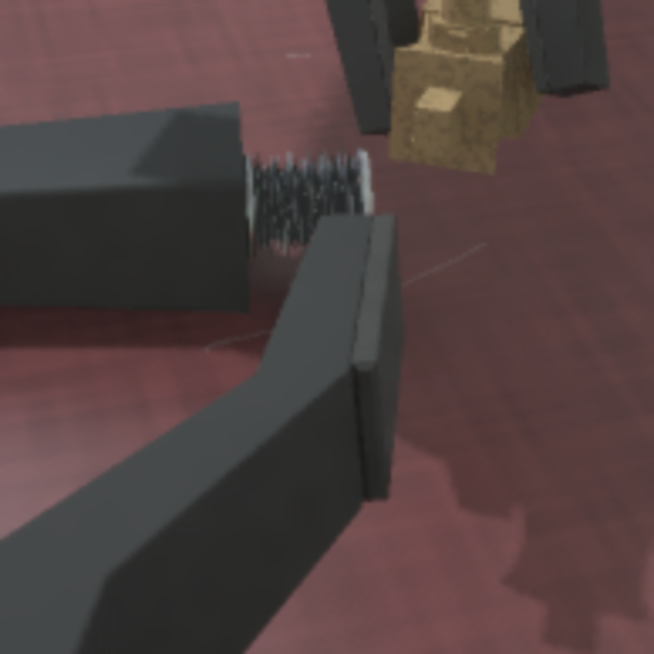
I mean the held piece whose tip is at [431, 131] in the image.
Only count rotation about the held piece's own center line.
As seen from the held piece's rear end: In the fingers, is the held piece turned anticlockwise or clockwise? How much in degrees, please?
22° anticlockwise
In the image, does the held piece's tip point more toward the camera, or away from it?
Toward
